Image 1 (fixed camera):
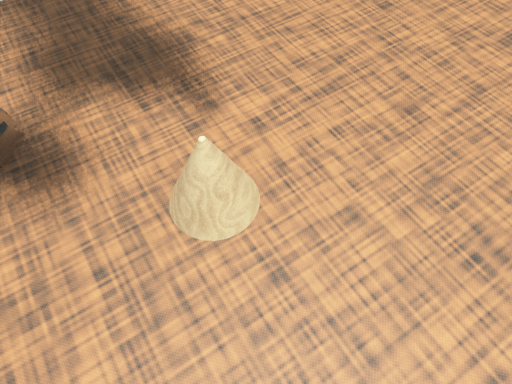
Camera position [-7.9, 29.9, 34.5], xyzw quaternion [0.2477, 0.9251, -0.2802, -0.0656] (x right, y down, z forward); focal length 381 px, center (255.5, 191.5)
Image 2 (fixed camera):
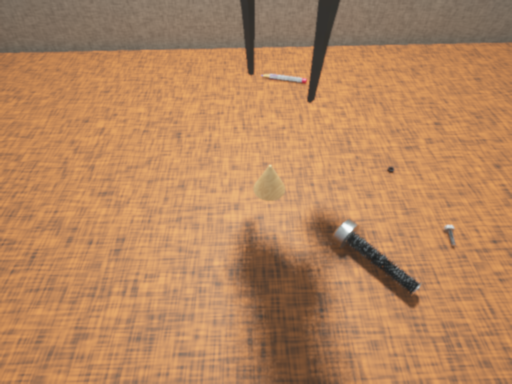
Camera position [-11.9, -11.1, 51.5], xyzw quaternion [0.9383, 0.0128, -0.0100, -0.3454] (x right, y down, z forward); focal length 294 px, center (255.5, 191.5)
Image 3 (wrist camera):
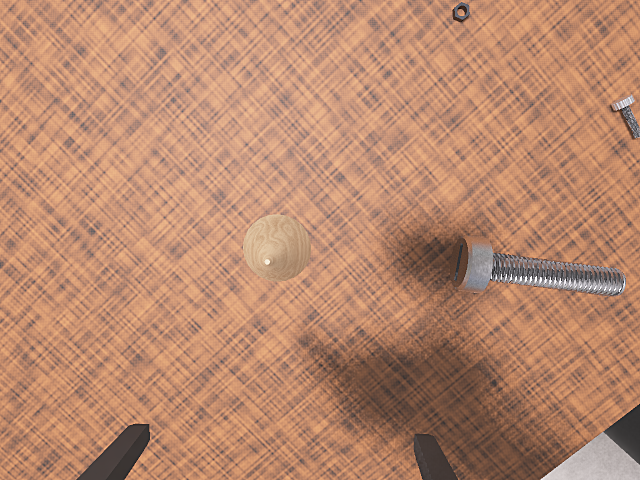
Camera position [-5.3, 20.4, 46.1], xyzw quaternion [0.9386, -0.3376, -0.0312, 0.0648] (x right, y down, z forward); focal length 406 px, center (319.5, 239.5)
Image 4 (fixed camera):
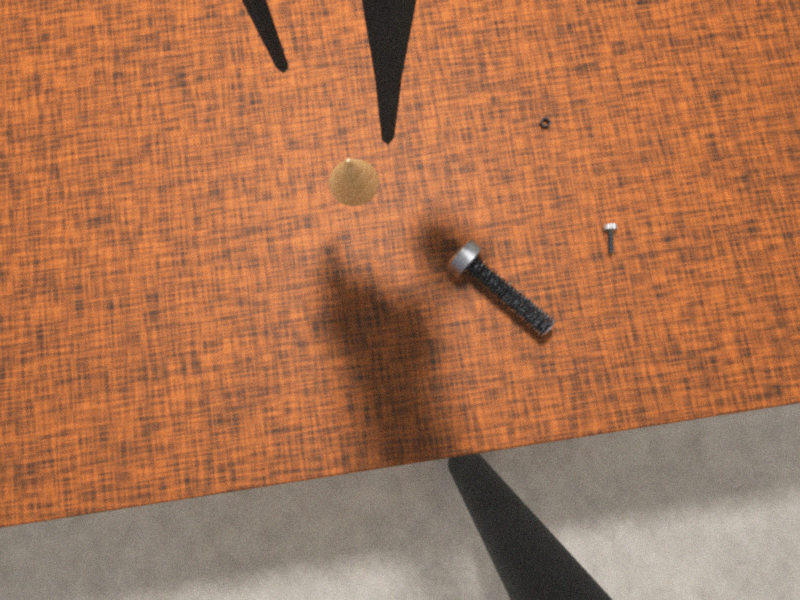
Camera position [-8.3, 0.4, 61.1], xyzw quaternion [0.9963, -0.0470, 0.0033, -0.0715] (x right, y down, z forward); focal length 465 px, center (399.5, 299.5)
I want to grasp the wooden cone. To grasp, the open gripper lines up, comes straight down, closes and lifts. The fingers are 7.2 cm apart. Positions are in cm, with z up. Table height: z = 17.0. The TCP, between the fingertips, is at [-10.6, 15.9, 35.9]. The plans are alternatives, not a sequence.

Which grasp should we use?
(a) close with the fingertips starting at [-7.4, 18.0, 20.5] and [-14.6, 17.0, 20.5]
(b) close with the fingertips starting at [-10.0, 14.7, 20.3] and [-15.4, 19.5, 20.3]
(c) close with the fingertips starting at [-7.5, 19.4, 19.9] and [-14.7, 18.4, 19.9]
(c)
